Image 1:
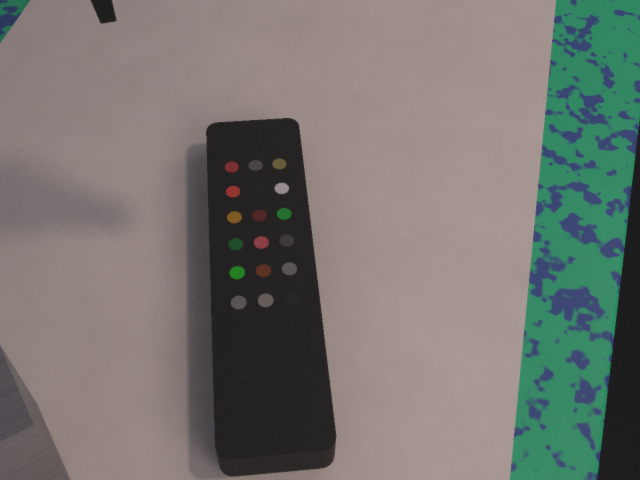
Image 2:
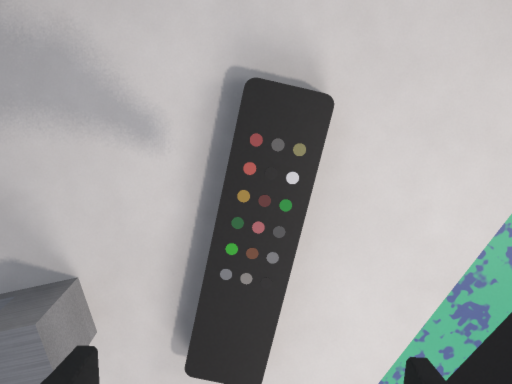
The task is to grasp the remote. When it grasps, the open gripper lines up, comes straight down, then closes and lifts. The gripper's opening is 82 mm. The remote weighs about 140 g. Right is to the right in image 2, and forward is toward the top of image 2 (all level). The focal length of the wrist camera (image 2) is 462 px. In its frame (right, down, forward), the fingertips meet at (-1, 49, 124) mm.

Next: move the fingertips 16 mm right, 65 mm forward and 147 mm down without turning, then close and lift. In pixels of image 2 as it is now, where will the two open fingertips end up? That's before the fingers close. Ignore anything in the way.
(210, 97) and (361, 102)

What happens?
It's held firmly, and lifts cleanly.
